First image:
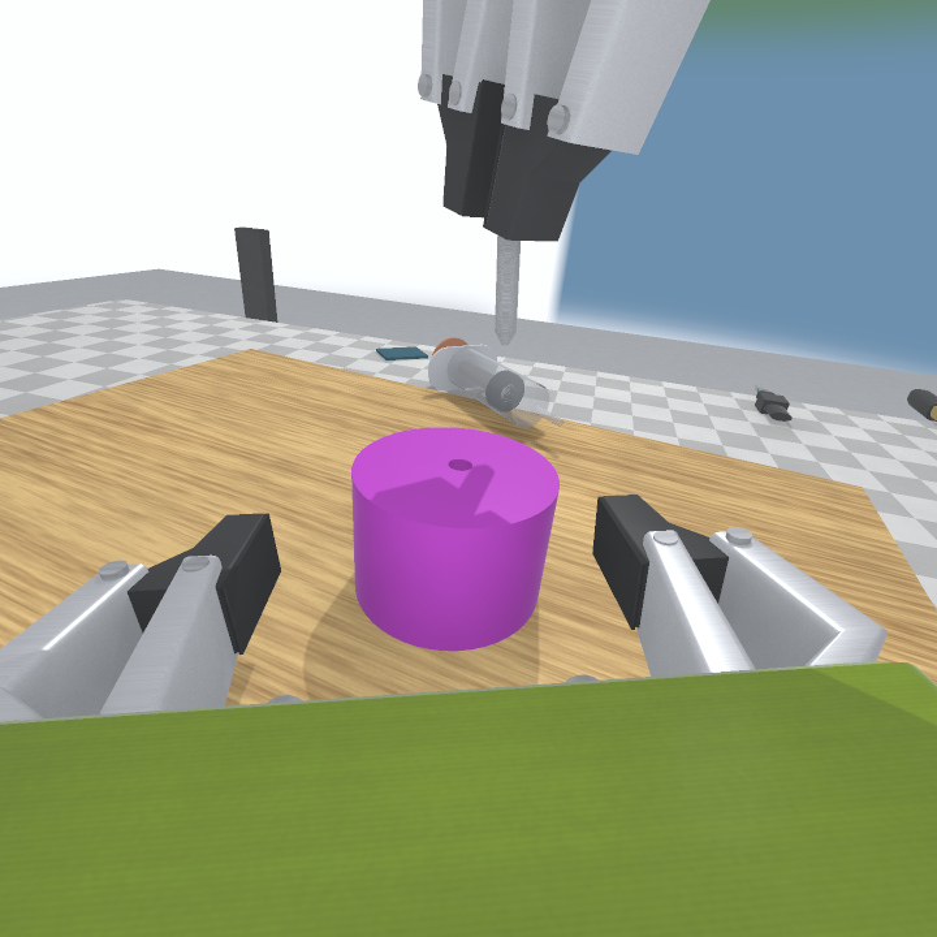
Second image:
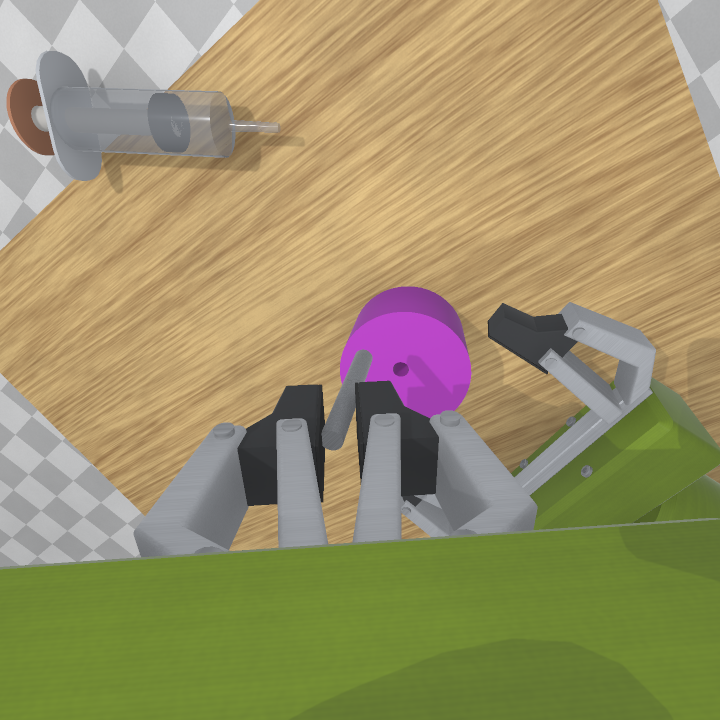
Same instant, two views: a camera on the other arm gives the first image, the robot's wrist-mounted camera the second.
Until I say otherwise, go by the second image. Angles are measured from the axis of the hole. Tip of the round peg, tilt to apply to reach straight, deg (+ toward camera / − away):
-4°

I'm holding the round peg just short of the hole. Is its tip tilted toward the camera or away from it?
Toward the camera.

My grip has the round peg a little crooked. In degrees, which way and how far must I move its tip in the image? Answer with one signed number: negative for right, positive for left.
3°

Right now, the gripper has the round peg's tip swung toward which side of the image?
Right

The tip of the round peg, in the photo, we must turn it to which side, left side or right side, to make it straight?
left

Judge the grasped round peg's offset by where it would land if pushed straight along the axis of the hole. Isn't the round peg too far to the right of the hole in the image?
No

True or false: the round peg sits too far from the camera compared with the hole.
False
